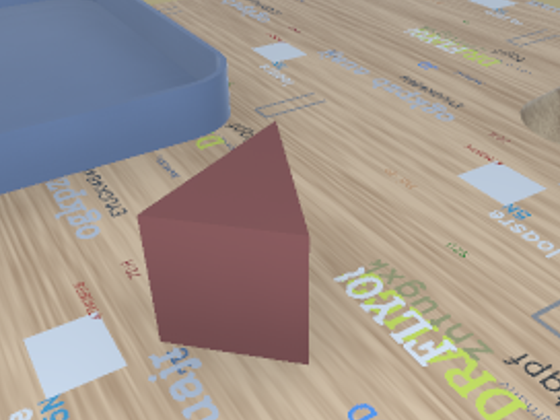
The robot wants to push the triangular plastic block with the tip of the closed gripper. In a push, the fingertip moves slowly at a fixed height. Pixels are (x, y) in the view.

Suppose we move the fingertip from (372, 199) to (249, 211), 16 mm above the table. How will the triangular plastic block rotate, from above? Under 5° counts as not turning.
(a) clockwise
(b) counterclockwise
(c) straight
b
